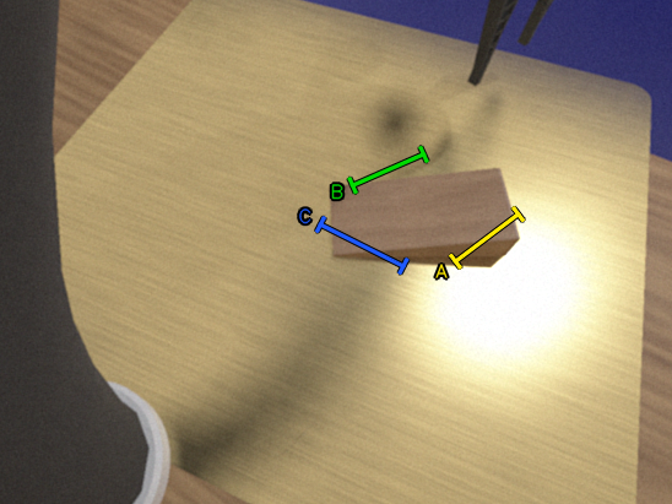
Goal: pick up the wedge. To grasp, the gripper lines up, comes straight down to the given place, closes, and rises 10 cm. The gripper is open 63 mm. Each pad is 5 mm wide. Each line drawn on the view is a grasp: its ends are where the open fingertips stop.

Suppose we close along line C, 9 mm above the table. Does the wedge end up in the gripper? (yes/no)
no
